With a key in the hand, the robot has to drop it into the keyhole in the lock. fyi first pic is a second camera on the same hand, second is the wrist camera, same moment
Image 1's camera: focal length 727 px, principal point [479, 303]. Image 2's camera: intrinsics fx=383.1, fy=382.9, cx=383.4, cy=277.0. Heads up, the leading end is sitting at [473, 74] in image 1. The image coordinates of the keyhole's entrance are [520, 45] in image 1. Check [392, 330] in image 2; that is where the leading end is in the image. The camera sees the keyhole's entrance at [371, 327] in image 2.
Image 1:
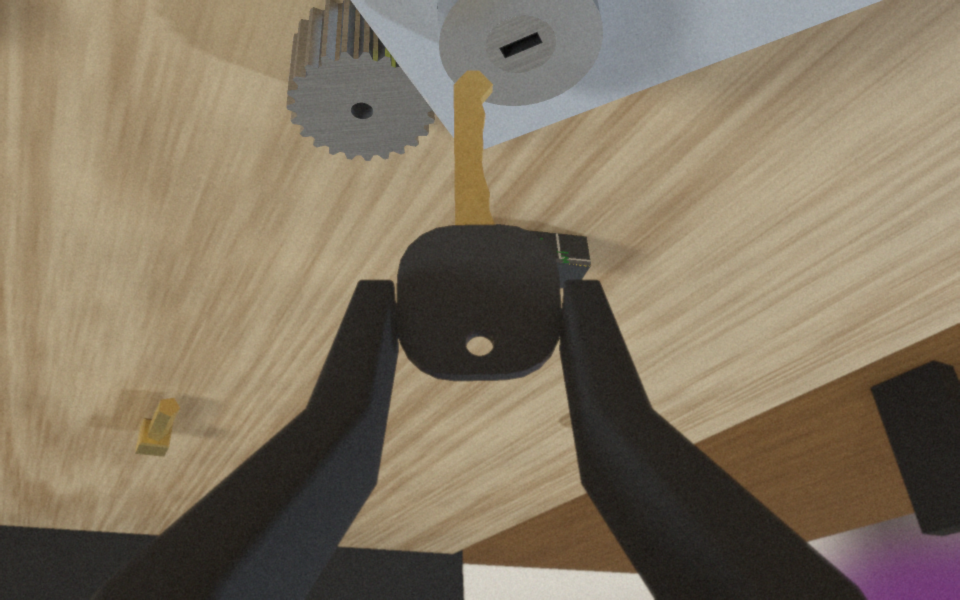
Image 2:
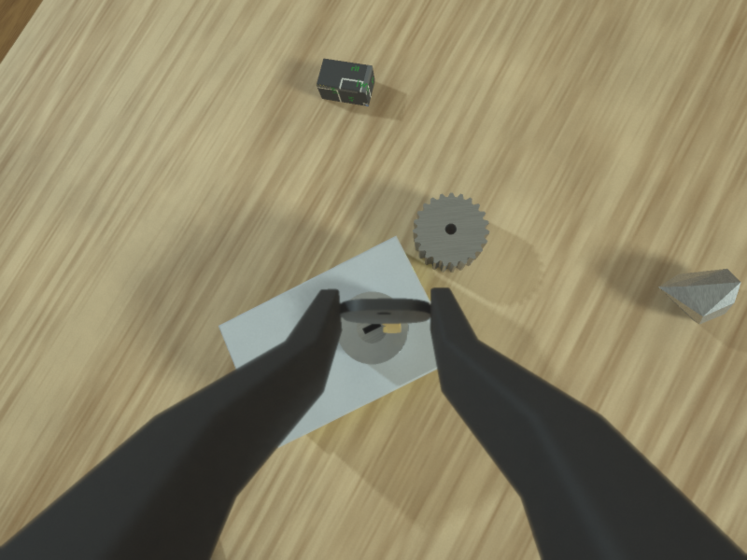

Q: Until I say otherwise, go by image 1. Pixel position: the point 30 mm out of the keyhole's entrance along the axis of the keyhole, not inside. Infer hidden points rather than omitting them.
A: [536, 172]
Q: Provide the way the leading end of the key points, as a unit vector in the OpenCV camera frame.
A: [-0.02, -0.91, 0.40]
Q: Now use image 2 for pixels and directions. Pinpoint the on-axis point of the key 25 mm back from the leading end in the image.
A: [389, 321]
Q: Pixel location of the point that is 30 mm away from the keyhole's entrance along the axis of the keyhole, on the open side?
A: [360, 326]
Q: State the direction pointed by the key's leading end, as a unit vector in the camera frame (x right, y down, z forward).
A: [0.06, 0.25, 0.97]
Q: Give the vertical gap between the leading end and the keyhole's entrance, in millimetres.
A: 8.6
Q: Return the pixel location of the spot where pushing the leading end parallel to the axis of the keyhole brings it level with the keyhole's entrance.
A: [393, 330]
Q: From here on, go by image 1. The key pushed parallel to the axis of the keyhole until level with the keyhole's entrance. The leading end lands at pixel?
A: [470, 41]
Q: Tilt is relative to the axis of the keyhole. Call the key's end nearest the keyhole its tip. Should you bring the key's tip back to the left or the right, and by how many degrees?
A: The left, 2°
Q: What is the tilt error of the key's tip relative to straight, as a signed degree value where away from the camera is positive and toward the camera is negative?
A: -7°
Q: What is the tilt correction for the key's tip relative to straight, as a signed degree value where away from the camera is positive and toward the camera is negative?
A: +7°
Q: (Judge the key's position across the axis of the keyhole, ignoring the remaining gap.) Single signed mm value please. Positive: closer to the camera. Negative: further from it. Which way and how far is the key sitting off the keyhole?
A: 2.2
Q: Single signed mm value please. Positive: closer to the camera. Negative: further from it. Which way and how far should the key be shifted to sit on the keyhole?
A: -2.2
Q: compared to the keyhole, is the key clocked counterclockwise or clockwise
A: clockwise
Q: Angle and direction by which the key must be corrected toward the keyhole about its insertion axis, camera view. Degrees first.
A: 26° counterclockwise
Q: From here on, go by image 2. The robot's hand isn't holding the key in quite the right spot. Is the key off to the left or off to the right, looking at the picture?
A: It's off to the right.
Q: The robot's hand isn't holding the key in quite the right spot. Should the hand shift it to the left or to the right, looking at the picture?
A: It should shift it to the left.
